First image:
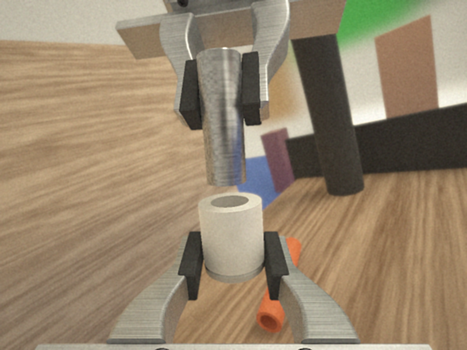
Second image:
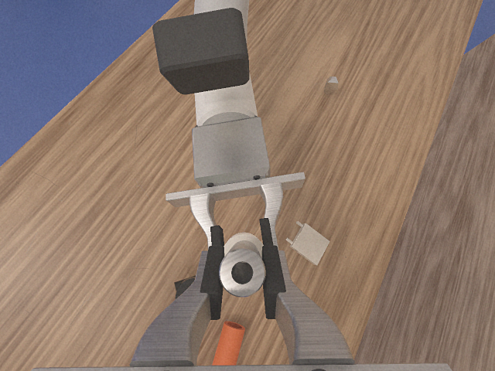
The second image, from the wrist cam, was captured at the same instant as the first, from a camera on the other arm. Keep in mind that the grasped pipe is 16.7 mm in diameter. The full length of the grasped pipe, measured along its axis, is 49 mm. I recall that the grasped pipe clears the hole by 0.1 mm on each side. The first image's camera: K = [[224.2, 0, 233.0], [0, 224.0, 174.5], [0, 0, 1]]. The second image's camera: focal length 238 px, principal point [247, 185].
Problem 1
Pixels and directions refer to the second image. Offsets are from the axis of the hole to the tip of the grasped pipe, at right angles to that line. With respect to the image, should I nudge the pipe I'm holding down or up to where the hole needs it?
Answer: down
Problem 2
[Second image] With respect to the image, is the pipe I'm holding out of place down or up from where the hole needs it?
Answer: up
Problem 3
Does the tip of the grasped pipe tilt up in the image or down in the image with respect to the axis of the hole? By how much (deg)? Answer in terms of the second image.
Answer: down, 1°
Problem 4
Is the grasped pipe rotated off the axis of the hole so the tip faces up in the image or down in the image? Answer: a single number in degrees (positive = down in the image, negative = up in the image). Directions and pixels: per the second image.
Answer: 1
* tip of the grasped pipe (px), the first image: [226, 181]
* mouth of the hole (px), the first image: [229, 201]
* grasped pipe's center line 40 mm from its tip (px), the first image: [220, 80]
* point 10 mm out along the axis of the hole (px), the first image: [228, 178]
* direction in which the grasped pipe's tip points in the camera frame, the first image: [0.06, 0.98, 0.21]
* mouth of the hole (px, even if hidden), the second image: [244, 258]
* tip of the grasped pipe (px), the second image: [244, 255]
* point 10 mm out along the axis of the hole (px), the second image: [244, 260]
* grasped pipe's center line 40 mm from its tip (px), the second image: [242, 268]
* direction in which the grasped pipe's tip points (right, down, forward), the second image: [0.00, 0.17, 0.99]
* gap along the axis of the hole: 9.5 mm
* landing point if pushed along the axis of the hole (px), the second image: [244, 253]
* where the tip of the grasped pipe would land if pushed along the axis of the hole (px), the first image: [228, 202]
